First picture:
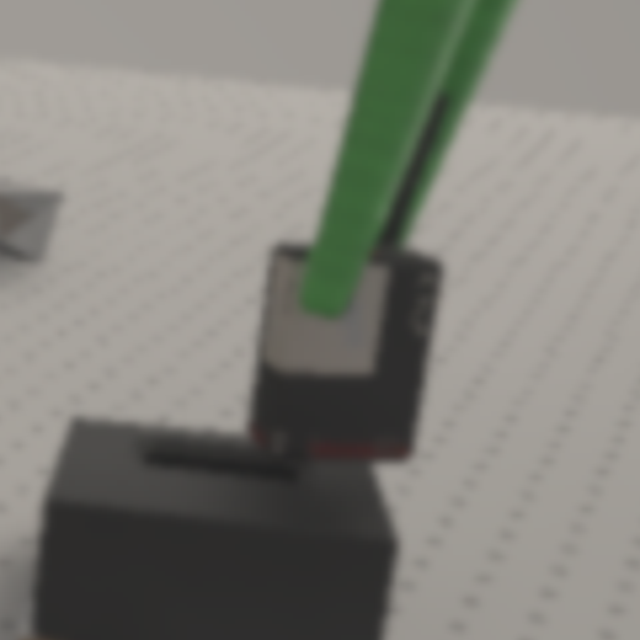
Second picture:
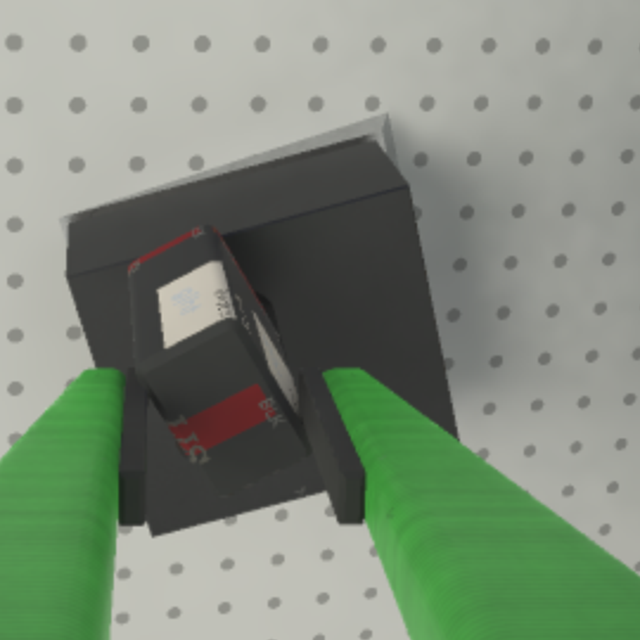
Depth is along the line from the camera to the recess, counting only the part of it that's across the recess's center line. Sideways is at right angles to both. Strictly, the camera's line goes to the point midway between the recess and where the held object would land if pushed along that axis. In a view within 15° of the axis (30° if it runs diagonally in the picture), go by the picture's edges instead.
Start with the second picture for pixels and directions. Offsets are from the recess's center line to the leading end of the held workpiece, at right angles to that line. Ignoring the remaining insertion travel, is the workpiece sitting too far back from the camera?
No.
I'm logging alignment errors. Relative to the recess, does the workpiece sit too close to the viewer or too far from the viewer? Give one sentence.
It sits too close to the viewer.
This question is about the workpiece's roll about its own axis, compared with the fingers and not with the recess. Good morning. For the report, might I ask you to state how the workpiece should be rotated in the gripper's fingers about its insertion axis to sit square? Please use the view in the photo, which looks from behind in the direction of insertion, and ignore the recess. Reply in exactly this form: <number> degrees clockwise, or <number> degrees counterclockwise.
29 degrees clockwise
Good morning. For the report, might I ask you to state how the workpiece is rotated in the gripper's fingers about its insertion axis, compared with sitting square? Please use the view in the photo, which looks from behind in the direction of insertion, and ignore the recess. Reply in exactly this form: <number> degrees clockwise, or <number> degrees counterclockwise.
29 degrees counterclockwise
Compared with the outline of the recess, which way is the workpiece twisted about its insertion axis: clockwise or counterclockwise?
It's twisted counterclockwise.
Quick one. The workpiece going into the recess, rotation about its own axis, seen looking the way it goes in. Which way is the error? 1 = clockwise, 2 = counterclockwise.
2
